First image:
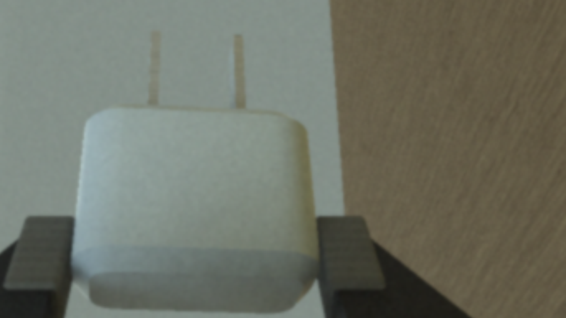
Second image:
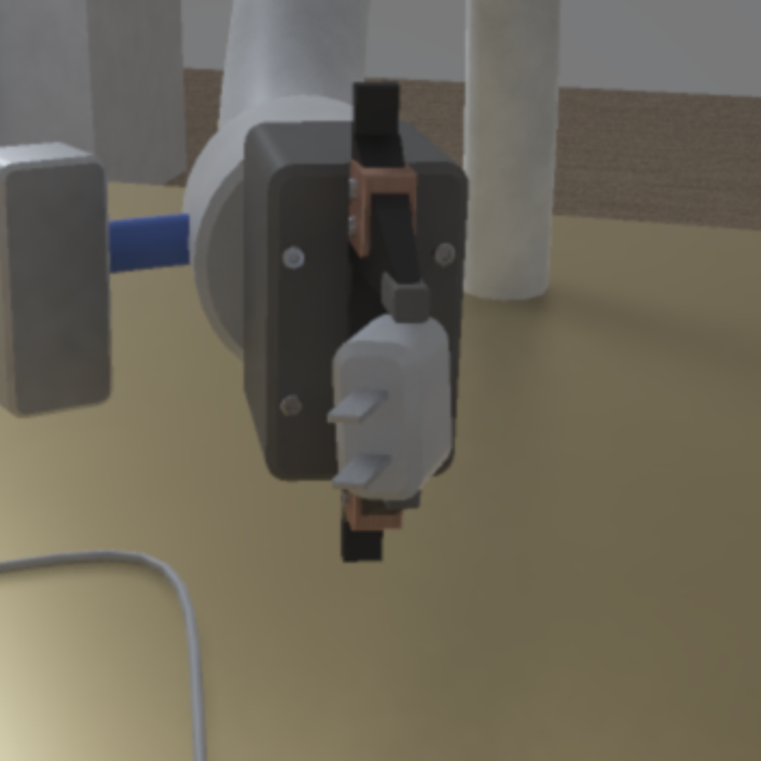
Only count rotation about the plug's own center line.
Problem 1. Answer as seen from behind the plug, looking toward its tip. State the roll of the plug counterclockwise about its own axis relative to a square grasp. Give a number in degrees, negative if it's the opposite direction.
-5
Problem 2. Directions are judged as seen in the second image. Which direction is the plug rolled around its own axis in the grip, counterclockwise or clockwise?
counterclockwise
